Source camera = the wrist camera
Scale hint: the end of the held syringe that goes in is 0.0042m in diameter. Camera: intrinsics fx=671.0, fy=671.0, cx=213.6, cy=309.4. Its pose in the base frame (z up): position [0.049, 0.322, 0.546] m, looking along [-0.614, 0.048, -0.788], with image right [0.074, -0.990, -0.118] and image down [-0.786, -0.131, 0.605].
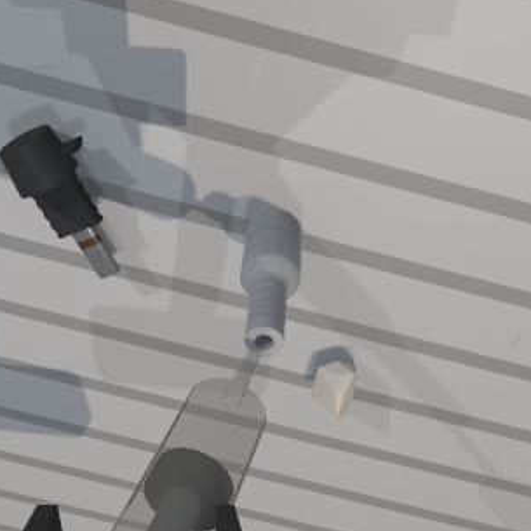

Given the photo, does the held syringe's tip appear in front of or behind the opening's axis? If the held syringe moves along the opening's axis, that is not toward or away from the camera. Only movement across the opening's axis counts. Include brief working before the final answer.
Tip at (256, 350), opening at (264, 342)
Gap along the axis ≈ 1.3 mm
Pushed straight in, it lands at (256, 347)
Its miss has a component of 5.5 px away from the viewer
Scale that way ≈ 2.96 px/mm
Offset = 5.5 / 2.96 = 1.9 mm
=> Behind

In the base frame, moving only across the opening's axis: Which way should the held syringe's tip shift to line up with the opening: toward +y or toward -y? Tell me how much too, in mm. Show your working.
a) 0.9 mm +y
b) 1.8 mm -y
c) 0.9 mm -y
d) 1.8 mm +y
Move to the right ≈ 1.9 mm, along [0.04, -1.00, 0.00]
Move away from the viewer ≈ -1.9 mm, along [-1.00, -0.04, 0.00]
y: 1.9 × -1.0 + -1.9 × -0.04 = -1.8 mm
=> b

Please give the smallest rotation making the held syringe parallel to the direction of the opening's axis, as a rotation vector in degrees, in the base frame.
[12, -3, 0]

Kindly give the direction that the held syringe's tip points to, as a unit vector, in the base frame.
[-0.05, -0.21, -0.98]

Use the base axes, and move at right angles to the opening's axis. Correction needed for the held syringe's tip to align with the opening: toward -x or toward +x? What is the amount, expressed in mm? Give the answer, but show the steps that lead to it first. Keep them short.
Move to the right ≈ 1.9 mm, along [0.04, -1.00, 0.00]
Move away from the viewer ≈ -1.9 mm, along [-1.00, -0.04, 0.00]
x: 1.9 × 0.04 + -1.9 × -1.0 = 2.0 mm
=> 2.0 mm +x

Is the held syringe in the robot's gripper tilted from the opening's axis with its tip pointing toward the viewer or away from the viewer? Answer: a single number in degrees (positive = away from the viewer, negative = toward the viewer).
4

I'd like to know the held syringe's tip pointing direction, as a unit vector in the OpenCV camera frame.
[0.32, -0.52, 0.79]

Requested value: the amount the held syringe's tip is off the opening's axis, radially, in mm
2.6
